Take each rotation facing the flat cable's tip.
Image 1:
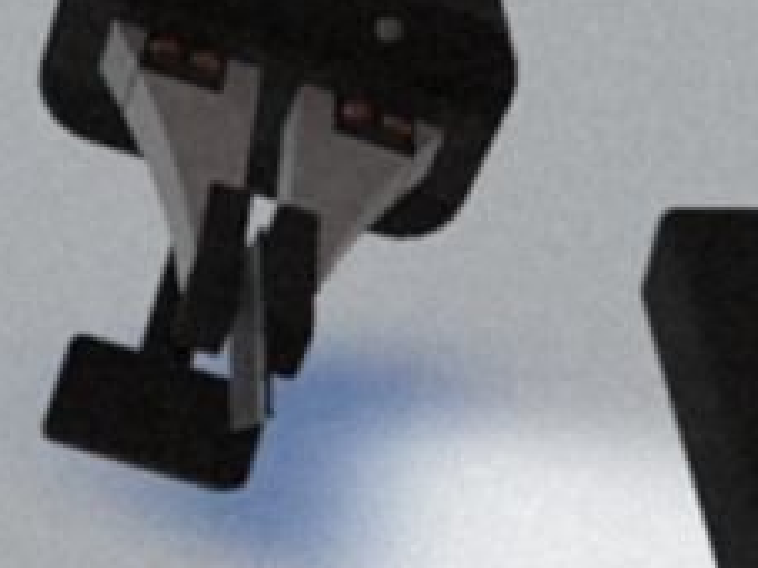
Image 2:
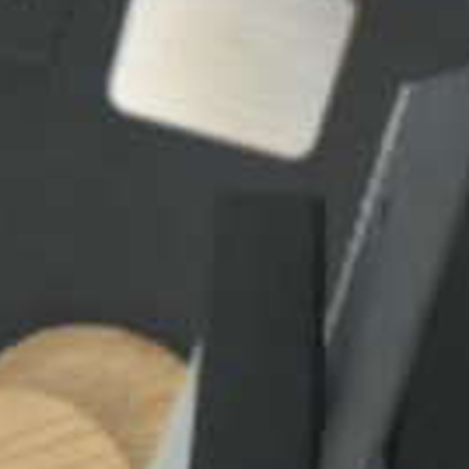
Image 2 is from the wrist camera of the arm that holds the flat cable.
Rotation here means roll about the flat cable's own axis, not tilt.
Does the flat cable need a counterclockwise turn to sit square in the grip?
No
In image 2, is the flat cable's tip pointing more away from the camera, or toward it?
Away
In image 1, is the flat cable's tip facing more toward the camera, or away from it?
Toward
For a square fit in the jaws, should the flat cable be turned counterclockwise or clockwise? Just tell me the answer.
Clockwise
